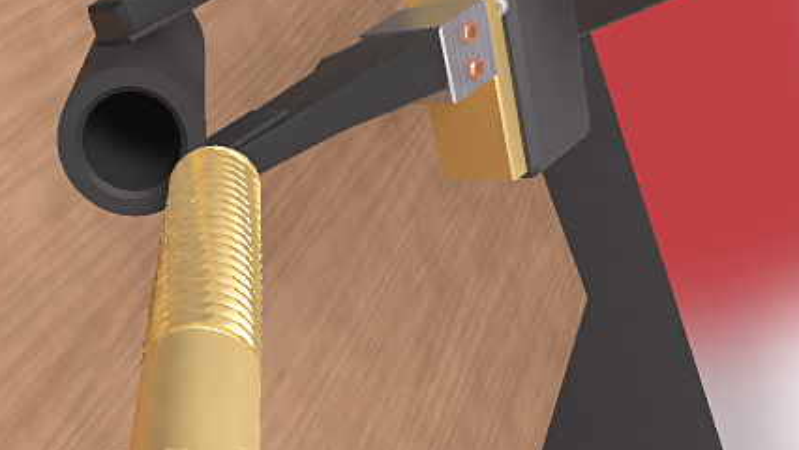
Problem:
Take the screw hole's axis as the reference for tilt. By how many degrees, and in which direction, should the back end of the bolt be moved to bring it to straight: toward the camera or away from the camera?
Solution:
8°, toward the camera
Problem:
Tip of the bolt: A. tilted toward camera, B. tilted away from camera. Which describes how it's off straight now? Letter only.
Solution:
A
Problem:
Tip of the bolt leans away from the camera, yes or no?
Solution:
No
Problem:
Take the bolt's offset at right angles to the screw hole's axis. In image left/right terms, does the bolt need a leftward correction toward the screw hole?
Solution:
Yes
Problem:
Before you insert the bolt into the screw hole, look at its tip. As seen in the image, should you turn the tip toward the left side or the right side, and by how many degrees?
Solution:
The left side, 2 degrees
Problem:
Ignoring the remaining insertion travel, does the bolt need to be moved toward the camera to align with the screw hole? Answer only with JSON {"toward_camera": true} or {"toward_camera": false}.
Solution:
{"toward_camera": true}
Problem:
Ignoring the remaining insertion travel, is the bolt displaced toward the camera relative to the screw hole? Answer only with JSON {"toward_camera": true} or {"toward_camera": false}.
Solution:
{"toward_camera": false}
